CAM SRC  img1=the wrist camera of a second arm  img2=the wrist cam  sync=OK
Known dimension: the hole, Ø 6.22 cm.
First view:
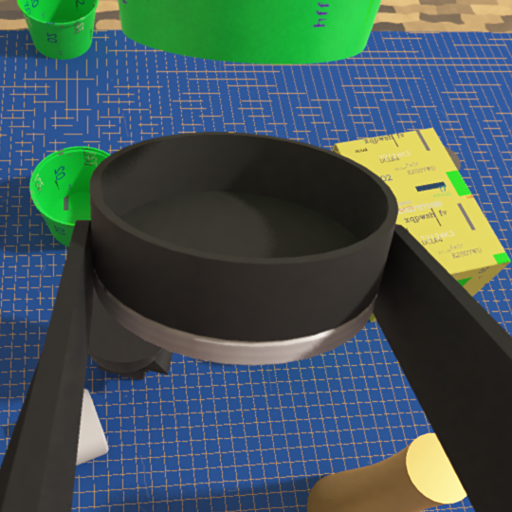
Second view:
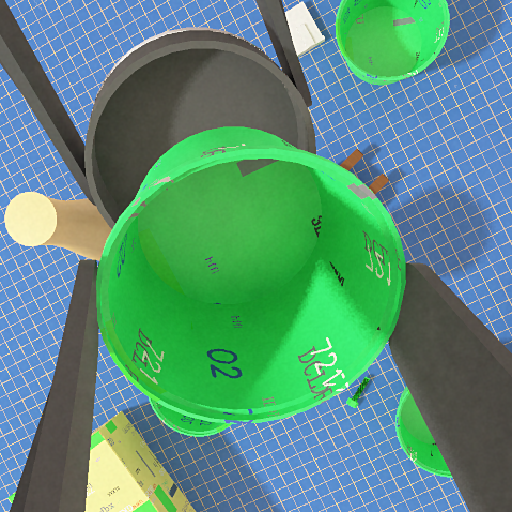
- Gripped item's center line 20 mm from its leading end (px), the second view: [239, 256]
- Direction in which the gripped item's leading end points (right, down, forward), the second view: [-0.08, -0.50, 0.86]
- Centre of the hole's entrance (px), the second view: [201, 163]

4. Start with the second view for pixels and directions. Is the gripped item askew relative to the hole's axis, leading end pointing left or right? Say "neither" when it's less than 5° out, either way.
neither
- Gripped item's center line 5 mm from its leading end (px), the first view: [245, 6]
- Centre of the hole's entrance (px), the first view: [242, 184]
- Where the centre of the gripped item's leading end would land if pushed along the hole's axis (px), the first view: [229, 171]
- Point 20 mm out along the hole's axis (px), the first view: [251, 92]

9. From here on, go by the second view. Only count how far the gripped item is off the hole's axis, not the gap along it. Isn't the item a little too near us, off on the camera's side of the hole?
No
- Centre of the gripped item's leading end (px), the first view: [242, 33]
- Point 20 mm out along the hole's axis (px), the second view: [208, 187]
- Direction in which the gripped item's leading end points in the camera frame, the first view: [-0.05, 0.84, 0.54]
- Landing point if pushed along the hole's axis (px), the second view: [217, 181]
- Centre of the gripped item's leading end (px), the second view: [229, 222]
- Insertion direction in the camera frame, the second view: [-0.09, -0.50, 0.86]

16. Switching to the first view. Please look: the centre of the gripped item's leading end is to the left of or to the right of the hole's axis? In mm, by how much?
3.1 mm left

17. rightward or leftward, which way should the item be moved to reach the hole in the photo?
rightward
